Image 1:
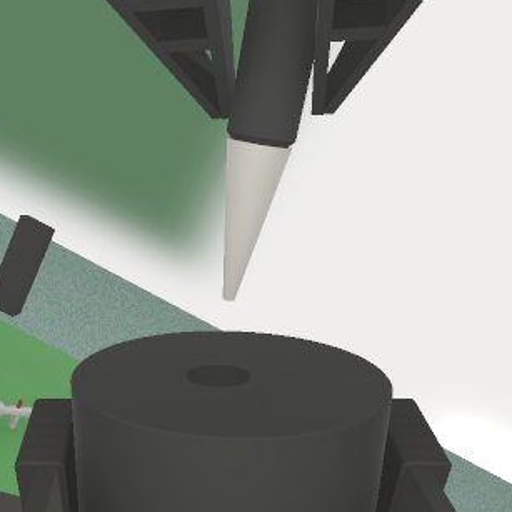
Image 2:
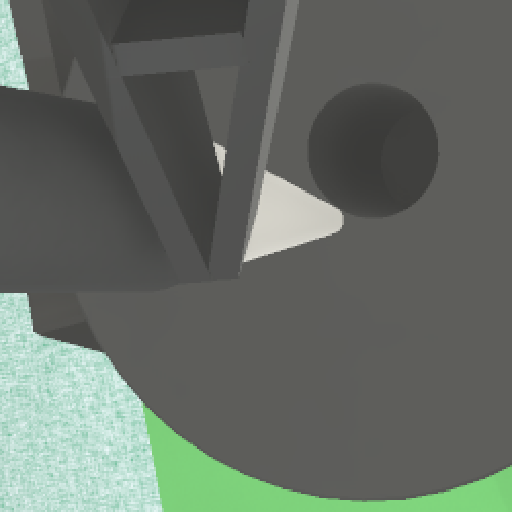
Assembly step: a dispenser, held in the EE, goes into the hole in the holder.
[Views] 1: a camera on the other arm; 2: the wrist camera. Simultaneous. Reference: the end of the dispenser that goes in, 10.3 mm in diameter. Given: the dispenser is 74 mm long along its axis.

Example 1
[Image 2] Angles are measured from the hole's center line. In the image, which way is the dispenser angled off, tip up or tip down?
Tip down
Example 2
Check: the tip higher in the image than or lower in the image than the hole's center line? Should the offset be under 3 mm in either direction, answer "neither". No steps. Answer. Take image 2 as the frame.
lower
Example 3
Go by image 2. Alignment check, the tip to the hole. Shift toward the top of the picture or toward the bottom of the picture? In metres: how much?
0.0058 m up
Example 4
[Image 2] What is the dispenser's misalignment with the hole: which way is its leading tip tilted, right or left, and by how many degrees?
Right, 9 degrees
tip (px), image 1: (228, 299)
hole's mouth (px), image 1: (218, 375)
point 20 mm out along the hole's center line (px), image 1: (222, 257)
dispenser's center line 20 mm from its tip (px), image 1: (252, 178)
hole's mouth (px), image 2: (372, 150)
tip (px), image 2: (331, 220)
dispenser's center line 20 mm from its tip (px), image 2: (198, 208)
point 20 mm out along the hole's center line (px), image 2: (302, 138)
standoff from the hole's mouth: 0.0120 m
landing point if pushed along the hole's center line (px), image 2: (370, 220)
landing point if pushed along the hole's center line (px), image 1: (226, 365)
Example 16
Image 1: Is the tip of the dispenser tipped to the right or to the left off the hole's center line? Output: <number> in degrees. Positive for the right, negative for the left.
-9
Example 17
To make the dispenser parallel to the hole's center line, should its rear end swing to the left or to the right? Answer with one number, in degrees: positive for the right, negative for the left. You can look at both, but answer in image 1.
-9
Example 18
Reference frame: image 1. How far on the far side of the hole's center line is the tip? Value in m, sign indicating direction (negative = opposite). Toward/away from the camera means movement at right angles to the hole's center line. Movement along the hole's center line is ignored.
+0.0057
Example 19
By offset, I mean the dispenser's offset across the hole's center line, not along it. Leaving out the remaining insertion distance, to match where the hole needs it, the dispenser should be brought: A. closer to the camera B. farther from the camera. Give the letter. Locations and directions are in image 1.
A
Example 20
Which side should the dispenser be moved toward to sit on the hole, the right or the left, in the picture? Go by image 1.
left
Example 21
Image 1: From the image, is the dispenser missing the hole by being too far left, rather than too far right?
No
